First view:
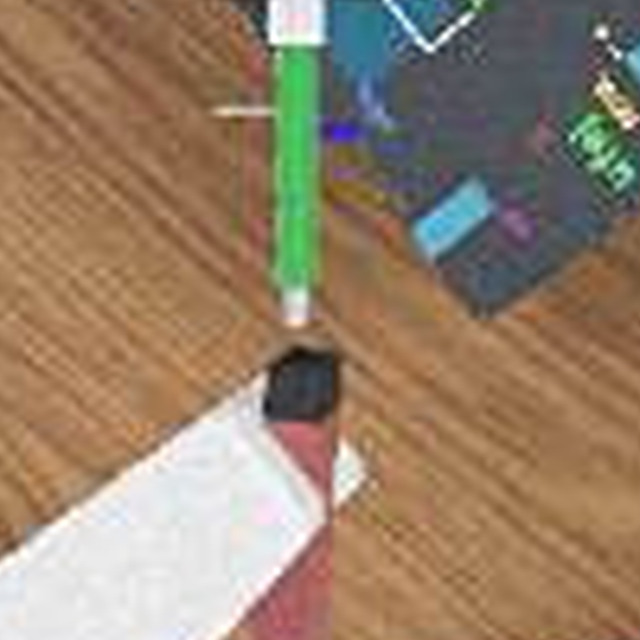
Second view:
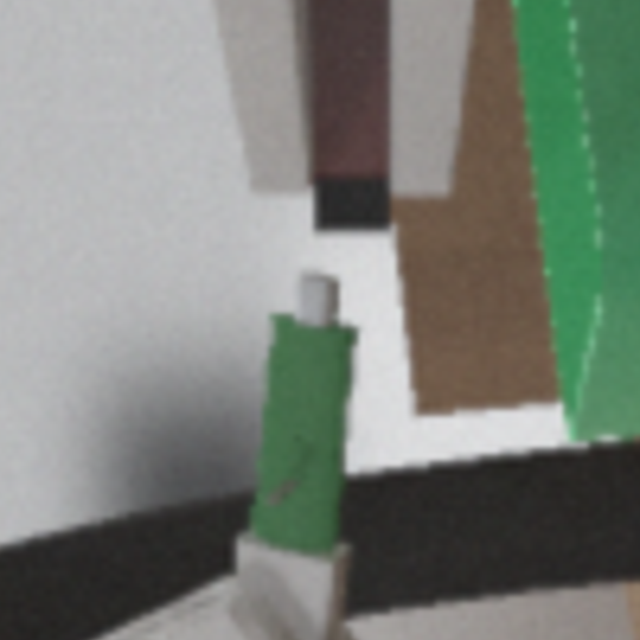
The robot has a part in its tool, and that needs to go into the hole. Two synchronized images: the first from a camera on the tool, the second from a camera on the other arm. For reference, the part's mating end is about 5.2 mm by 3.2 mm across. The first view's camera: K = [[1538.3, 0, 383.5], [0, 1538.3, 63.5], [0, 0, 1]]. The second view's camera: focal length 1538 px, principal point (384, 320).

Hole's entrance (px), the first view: (305, 356)
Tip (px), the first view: (296, 318)
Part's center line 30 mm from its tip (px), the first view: (296, 64)
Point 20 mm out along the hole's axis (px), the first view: (314, 190)
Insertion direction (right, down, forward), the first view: [-0.06, 0.99, 0.10]
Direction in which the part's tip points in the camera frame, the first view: [-0.01, 0.98, 0.19]
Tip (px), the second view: (319, 276)
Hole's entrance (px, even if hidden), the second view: (352, 228)
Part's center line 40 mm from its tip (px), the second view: (289, 593)
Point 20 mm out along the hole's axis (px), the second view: (353, 394)
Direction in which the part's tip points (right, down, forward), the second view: [0.10, -0.96, -0.27]
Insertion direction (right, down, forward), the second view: [0.00, -0.96, -0.28]
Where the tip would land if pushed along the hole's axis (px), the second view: (318, 229)
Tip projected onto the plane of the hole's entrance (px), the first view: (293, 365)
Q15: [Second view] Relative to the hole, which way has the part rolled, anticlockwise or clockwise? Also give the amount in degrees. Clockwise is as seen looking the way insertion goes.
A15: Hard to tell from this view: probably between 13° anticlockwise and 50° anticlockwise. A closer look or another angle would help.
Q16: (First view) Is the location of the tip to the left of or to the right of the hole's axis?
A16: Left
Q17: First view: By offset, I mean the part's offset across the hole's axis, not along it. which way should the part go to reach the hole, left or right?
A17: right
